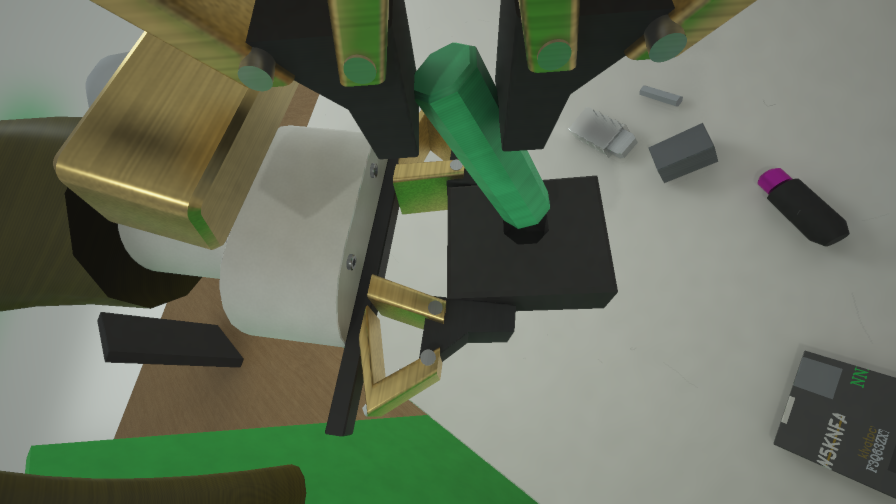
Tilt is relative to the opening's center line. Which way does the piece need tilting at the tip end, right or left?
Left
